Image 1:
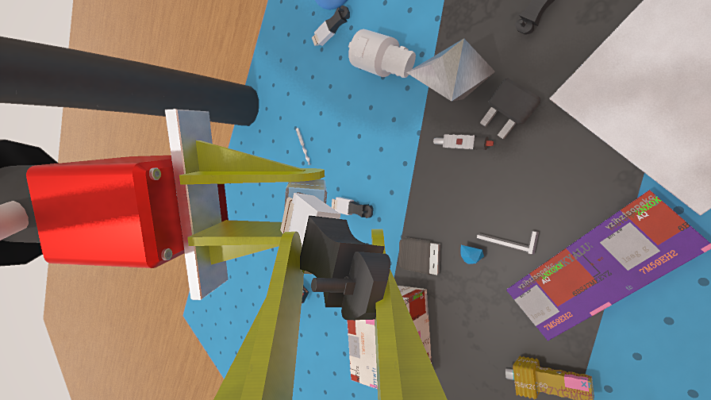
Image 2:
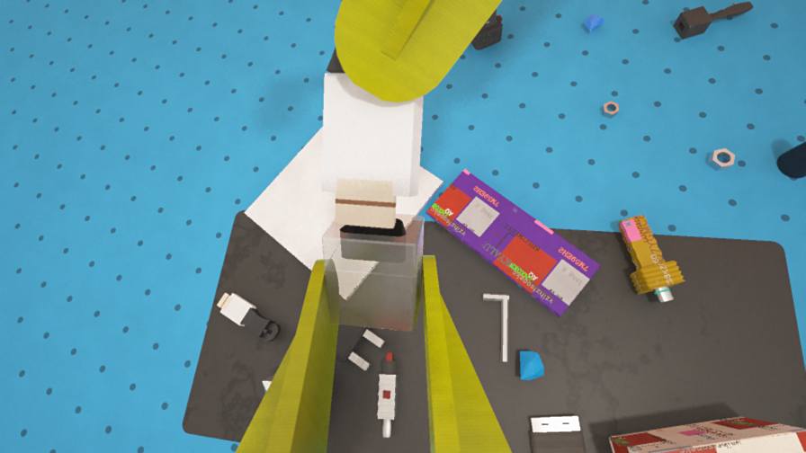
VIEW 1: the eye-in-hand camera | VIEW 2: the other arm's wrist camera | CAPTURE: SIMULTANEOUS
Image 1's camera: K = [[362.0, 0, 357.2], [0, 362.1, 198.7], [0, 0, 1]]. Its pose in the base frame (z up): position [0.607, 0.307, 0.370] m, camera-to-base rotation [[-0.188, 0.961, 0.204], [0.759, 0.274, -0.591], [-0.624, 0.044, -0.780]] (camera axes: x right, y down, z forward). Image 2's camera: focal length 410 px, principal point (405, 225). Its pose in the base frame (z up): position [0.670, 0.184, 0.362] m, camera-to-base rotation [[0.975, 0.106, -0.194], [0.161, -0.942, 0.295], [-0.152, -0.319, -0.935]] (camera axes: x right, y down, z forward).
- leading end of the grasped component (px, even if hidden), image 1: (293, 215)
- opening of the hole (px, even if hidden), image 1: (304, 215)
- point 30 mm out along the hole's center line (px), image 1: (302, 242)
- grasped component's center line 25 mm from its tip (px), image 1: (315, 236)
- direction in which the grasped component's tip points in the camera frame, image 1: [-0.43, -0.24, 0.87]
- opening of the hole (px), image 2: (375, 225)
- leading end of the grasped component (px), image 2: (369, 224)
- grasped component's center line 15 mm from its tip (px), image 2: (371, 155)
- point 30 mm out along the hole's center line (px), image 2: (372, 91)
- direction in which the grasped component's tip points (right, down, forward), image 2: [-0.05, 0.99, 0.12]
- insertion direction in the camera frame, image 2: [-0.01, 0.90, 0.43]
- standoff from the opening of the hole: 2.3 mm
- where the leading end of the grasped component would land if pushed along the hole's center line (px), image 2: (369, 233)
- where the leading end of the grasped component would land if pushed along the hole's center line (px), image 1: (293, 213)
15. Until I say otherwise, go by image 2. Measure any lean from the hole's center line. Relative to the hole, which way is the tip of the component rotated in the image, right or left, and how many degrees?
Left, 4 degrees
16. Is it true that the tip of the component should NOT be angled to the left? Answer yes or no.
yes
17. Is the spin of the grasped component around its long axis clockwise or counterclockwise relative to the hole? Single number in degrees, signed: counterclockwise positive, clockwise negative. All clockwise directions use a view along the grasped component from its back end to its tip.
-8
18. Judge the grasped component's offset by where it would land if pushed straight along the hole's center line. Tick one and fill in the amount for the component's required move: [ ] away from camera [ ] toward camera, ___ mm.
Away from camera, 4.0 mm
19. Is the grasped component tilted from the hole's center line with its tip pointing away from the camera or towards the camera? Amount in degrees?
19° towards
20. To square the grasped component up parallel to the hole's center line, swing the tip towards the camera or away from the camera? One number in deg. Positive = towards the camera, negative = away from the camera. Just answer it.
-19
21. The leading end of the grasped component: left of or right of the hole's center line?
left
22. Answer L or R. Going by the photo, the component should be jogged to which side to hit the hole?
R
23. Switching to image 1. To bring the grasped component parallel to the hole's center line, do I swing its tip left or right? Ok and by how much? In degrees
19° right
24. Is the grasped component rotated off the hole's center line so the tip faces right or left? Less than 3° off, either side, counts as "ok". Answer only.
left
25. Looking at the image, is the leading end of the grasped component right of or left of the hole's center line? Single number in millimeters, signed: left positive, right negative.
4.3
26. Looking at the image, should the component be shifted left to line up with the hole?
No
